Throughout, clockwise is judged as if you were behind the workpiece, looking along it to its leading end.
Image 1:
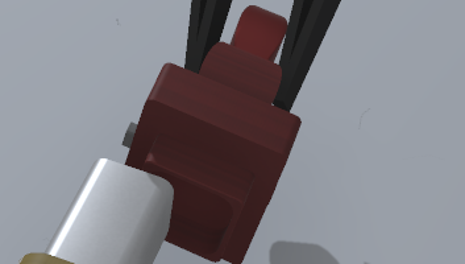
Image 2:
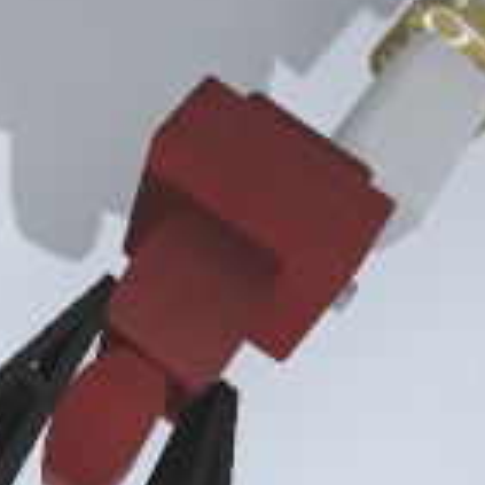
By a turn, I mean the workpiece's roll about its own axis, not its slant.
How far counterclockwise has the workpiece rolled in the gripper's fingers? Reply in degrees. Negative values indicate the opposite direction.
18
